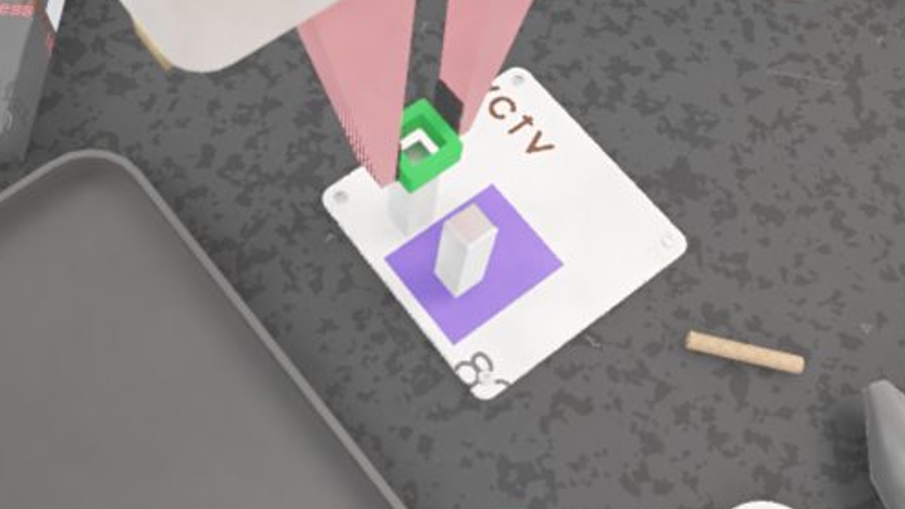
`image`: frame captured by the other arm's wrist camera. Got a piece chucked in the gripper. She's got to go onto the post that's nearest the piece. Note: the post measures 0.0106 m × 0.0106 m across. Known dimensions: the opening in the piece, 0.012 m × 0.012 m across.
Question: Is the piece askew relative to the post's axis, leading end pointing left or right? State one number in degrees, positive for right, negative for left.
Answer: 0
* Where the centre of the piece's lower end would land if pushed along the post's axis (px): (415, 158)
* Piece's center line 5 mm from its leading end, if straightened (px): (416, 145)
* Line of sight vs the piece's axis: 28°
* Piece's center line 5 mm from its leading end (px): (416, 145)
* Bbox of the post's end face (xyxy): [393, 140, 439, 180]
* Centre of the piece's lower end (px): (416, 154)
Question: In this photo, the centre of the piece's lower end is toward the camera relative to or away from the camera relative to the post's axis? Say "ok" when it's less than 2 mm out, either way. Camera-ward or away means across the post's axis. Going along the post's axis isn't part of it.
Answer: ok
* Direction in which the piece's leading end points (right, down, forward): [0.00, 0.43, 0.90]
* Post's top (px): (416, 160)
